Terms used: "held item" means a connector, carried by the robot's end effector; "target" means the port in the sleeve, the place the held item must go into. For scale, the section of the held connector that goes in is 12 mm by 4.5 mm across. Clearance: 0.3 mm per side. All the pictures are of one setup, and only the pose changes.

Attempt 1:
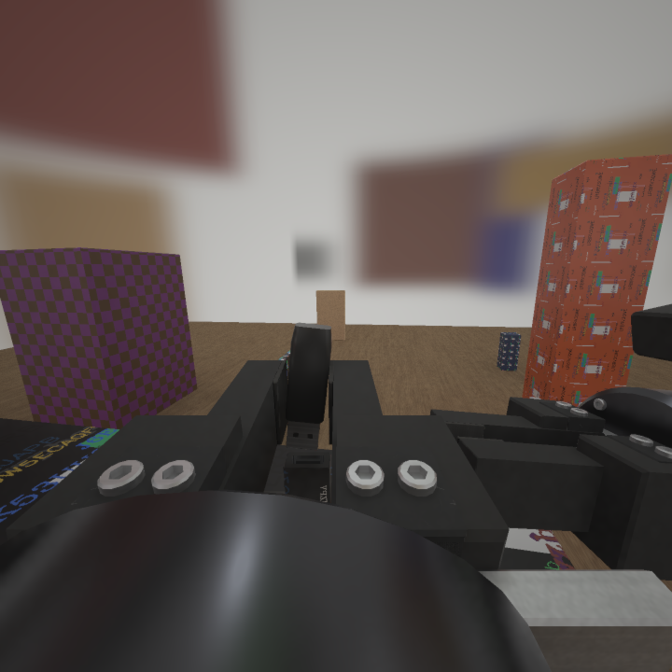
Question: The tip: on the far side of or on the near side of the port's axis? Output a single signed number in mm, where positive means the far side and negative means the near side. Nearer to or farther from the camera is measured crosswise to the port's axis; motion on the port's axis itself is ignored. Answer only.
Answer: -1.1
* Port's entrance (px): (307, 459)
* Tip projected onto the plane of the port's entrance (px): (303, 461)

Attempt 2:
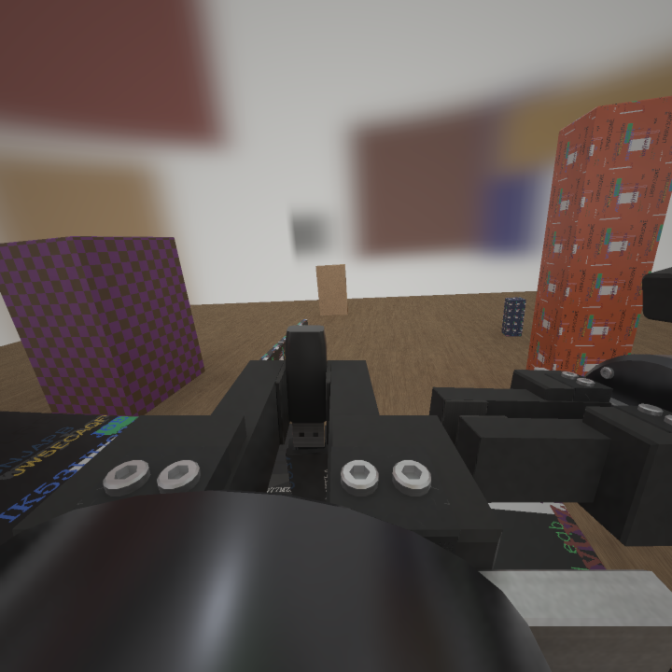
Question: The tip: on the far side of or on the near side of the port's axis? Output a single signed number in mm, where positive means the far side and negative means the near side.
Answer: -0.1
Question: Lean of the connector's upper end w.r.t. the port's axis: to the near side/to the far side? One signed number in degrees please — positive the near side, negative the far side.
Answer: 1
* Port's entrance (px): (309, 444)
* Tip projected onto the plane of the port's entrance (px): (309, 444)

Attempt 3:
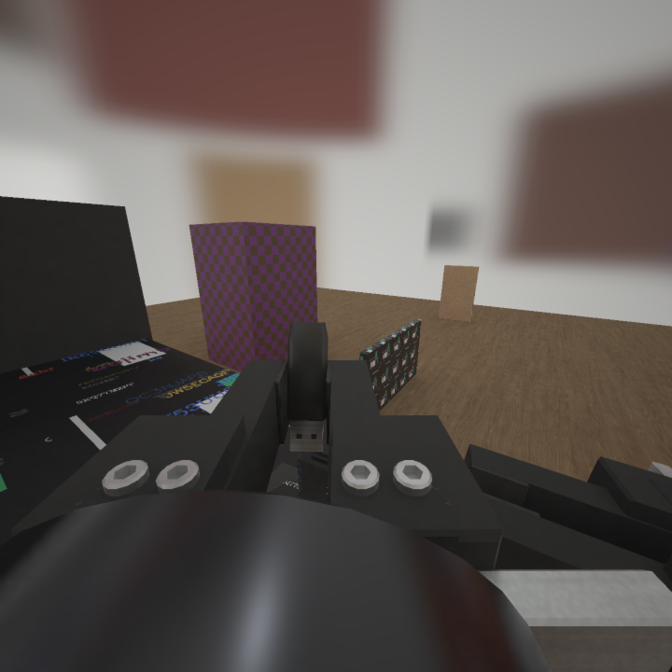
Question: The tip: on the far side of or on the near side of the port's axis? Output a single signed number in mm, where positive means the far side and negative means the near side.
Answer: -8.0
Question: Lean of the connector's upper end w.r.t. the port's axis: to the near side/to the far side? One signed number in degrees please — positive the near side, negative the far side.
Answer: -16
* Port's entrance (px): (321, 457)
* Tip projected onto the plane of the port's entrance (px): (307, 473)

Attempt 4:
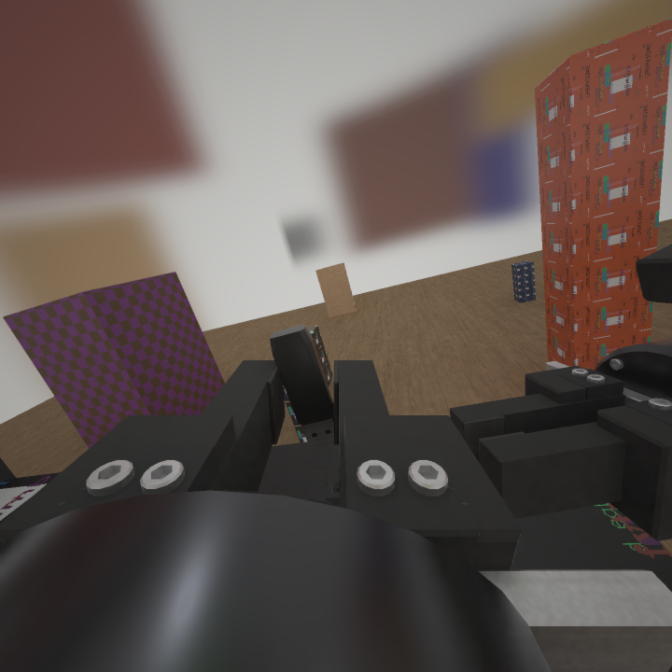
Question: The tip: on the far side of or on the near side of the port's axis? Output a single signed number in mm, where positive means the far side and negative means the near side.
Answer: -2.0
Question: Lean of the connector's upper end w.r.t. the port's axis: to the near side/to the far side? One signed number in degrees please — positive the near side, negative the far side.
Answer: 0
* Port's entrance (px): (345, 485)
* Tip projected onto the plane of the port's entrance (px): (342, 490)

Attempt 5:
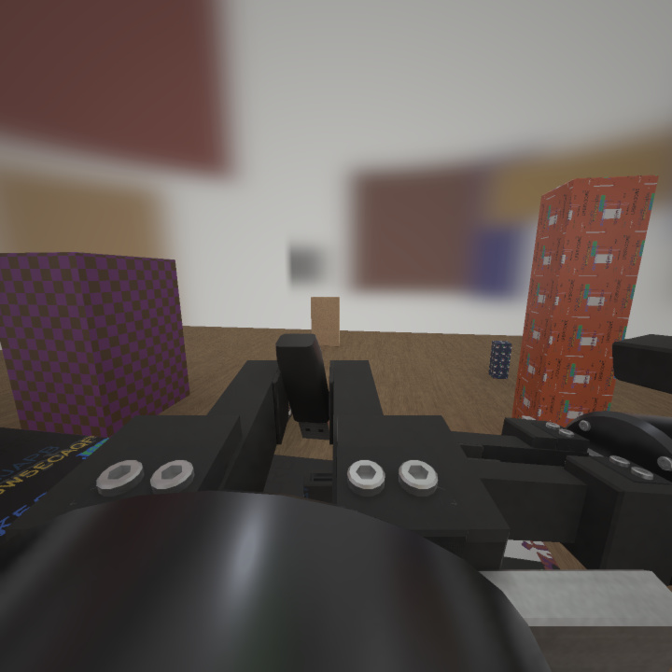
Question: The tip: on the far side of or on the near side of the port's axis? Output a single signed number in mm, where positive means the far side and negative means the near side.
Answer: -2.4
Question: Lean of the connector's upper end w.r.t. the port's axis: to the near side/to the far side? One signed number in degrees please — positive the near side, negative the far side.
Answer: 20
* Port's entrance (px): (324, 477)
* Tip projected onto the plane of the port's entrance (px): (318, 481)

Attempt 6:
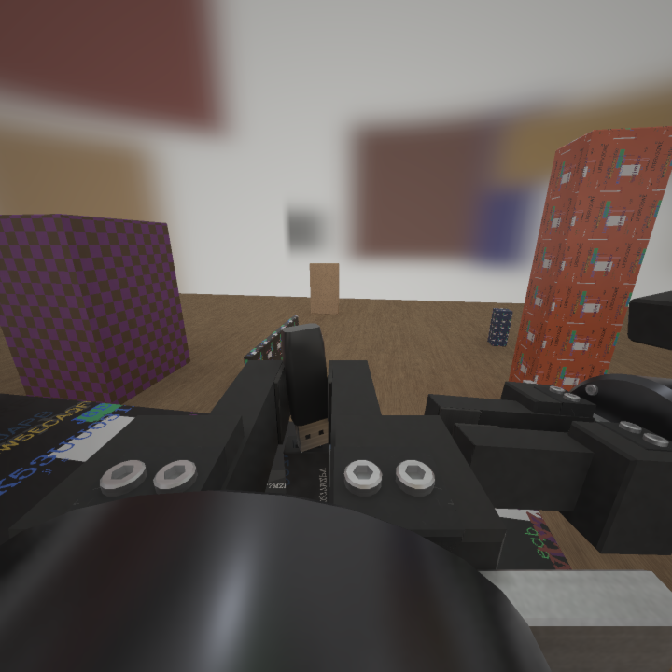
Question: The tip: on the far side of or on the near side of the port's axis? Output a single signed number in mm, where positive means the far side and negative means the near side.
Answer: -3.2
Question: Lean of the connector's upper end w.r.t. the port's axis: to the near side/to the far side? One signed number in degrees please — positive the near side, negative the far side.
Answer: -2
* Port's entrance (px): (307, 443)
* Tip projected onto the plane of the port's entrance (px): (314, 448)

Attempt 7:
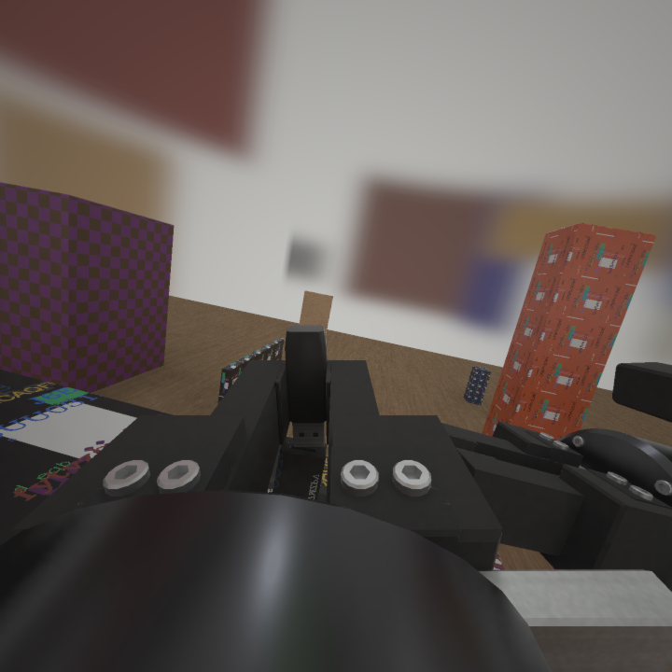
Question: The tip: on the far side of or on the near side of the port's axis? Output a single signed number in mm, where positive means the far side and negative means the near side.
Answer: 0.3
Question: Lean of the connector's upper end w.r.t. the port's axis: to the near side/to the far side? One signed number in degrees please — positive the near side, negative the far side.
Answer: 7
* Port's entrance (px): (304, 446)
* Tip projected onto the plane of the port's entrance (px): (308, 446)

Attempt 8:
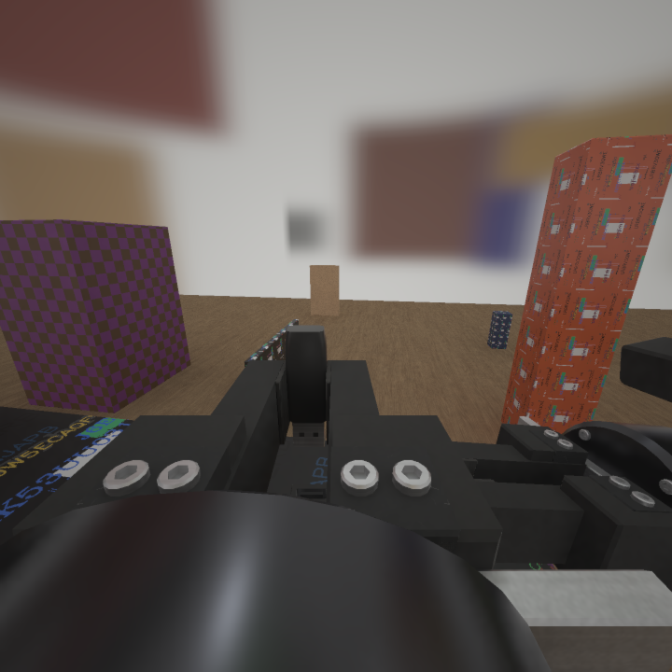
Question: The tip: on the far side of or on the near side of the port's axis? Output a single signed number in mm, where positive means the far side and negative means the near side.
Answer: 0.0
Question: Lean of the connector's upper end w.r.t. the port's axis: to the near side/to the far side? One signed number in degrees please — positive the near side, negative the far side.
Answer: 0
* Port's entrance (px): (311, 493)
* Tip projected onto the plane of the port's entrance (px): (311, 493)
